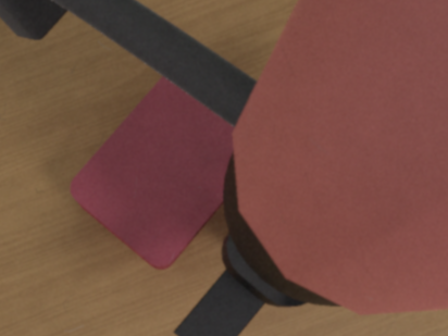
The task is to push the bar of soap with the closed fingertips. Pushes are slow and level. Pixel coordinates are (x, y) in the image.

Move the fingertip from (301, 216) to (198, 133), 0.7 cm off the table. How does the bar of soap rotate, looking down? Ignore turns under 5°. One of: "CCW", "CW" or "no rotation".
CCW
